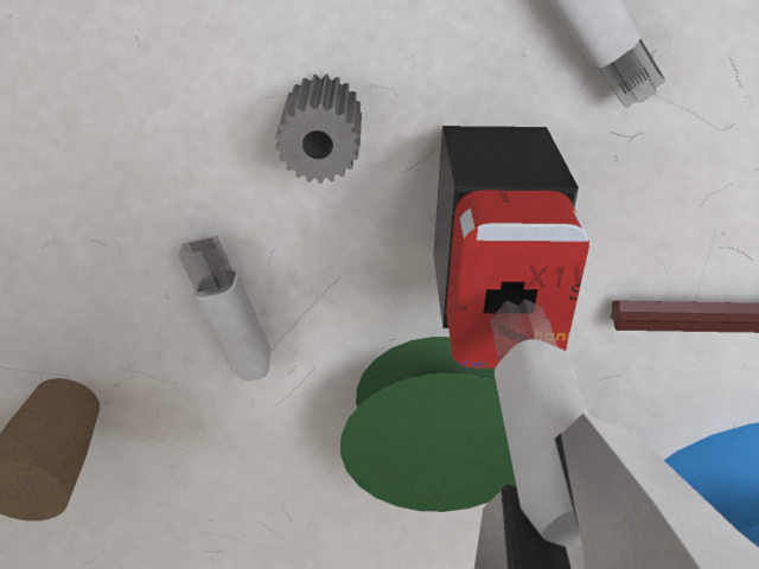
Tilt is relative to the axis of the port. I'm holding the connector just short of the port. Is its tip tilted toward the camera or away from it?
Toward the camera.
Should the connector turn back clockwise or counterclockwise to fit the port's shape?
counterclockwise
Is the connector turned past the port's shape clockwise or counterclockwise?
clockwise
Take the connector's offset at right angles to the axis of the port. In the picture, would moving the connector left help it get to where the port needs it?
Yes
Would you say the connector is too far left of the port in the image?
No
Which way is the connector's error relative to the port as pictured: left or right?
Right
